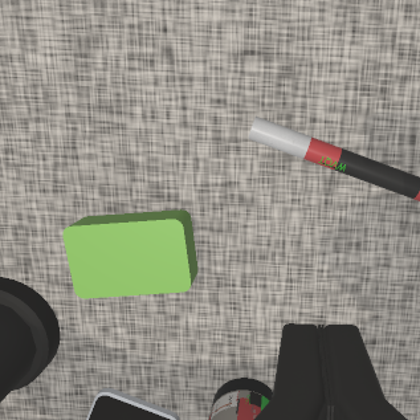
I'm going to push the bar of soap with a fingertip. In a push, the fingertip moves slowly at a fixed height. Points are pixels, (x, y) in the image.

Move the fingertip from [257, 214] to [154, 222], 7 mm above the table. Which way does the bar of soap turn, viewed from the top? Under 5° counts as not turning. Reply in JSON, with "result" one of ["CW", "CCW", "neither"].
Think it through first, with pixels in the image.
In the image, it goes mostly left.
The center of mass is at [133, 253]. Projected to the push's height, it's at [136, 250].
The push's line passes above the center of mass.
Pushing left, above the center of mass, turns it counterclockwise.
Answer: {"result": "CCW"}
